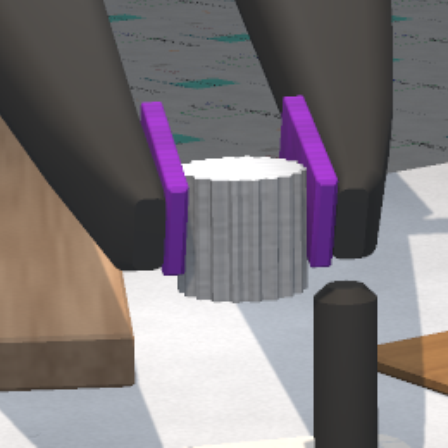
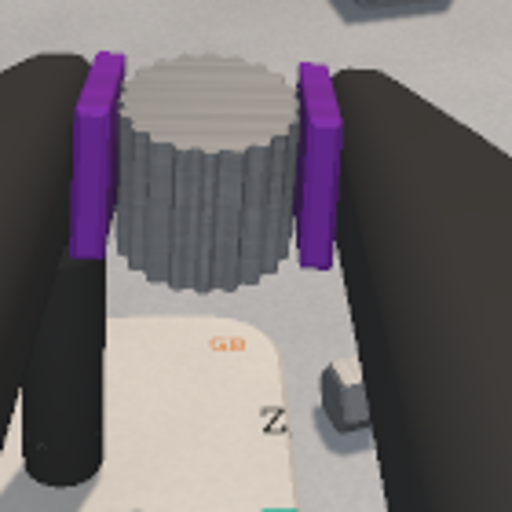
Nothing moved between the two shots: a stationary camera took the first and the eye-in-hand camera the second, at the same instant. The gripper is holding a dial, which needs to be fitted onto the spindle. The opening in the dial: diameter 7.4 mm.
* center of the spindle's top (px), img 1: (345, 284)
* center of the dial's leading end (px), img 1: (242, 287)
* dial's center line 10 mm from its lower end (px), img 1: (241, 197)
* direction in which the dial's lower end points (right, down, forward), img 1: [0.00, 0.99, 0.12]
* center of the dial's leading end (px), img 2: (203, 238)
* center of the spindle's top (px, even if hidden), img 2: (62, 228)
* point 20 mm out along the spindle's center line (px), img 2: (61, 12)
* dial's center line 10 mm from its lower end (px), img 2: (208, 135)
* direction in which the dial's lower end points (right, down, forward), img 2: [-0.09, 0.84, 0.54]
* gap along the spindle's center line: 0.2 mm
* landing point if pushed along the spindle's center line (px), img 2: (203, 240)
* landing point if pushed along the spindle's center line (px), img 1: (242, 289)

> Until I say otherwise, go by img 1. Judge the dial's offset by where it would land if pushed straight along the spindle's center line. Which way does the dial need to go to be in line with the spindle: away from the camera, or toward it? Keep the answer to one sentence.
It needs to go away from the camera.

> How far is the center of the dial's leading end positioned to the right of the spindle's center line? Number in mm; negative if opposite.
-11.2

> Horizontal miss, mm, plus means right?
-11.2 mm

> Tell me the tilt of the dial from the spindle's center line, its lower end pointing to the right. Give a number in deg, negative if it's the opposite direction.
0.1

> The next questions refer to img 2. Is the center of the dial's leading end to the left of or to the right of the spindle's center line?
right
